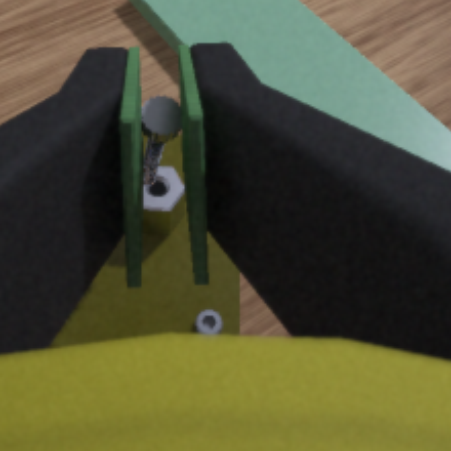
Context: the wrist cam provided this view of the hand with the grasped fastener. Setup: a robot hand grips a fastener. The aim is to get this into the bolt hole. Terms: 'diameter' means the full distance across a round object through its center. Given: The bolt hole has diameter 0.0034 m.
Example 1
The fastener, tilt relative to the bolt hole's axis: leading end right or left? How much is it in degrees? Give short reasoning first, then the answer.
Leading end at [147, 178]
20 mm back along its center line: [160, 124]
If it were straight, that would be at [147, 106]
The difference has a component of 12.5 px right
At about 5.96 px/mm, that's 12.5 / 5.96 = 2.1 mm
Its tail end leans asin(2.1 / 20) = 6° that way, so its leading end points left
Answer: 6° left
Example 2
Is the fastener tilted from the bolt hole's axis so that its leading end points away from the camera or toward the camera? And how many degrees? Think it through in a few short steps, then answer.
Leading end at [147, 178]
20 mm back along its center line: [160, 124]
If it were straight, that would be at [147, 106]
The difference has a component of 16.4 px toward the camera
At about 4.78 px/mm, that's 16.4 / 4.78 = 3.4 mm
Its tail end leans asin(3.4 / 20) = 10° that way, so its leading end points away from the camera
Answer: 10° away
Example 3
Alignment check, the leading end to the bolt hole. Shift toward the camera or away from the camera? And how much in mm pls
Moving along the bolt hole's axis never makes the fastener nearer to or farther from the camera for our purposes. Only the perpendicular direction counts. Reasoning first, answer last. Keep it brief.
Leading end at [147, 178], bolt hole at [157, 186]
Gap along the axis ≈ 6.3 mm
Pushed straight in, it lands at [147, 199]
Its miss has a component of 12.9 px toward the camera
Scale that way ≈ 4.63 px/mm
Offset = 12.9 / 4.63 = 2.8 mm
Answer: 2.8 mm away
